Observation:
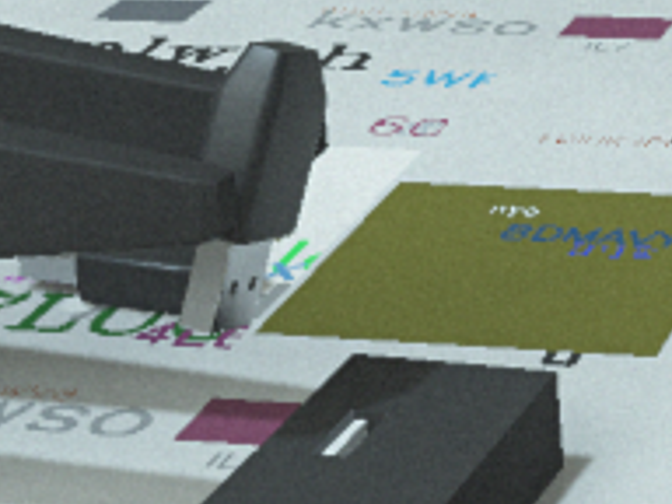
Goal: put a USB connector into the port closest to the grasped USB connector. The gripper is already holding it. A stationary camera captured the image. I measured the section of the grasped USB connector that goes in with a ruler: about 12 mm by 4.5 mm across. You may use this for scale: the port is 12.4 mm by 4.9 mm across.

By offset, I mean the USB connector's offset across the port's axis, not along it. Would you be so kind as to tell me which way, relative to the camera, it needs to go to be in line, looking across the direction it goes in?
Toward the camera
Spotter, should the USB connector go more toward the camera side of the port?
Yes
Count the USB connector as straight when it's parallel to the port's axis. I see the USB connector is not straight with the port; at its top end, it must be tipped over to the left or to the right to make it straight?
It must be tipped to the left.
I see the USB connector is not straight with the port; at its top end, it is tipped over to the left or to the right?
It is tipped to the right.
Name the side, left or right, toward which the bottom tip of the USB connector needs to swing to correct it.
right
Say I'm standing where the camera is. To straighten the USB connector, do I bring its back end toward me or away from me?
Toward
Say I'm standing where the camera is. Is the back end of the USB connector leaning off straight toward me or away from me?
Away
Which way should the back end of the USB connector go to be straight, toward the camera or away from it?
Toward the camera, by 10°.
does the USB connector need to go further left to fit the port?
no
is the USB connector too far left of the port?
yes
